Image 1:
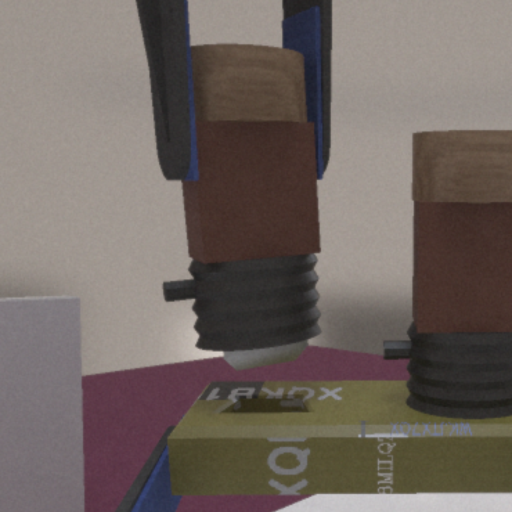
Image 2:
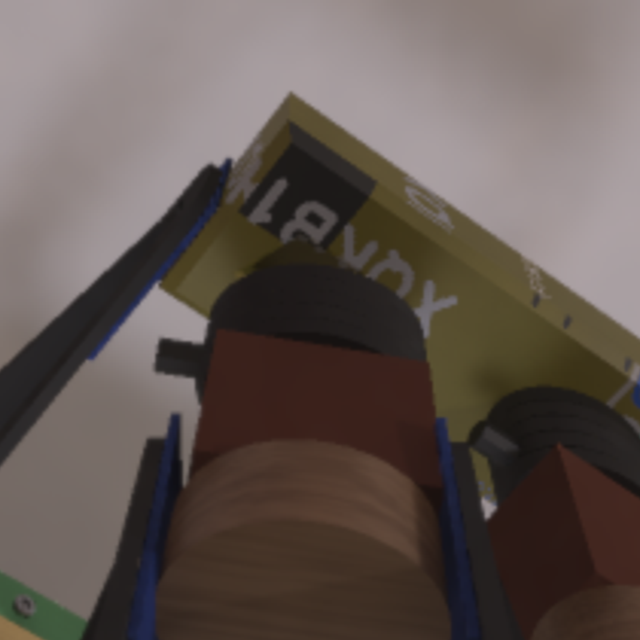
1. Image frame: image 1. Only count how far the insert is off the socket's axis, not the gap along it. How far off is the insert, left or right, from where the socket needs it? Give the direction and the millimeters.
0.7 mm left

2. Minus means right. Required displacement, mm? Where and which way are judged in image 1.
-0.7 mm

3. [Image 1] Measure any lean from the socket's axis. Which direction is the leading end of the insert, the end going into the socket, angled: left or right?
right

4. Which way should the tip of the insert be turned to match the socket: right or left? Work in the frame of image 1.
Left
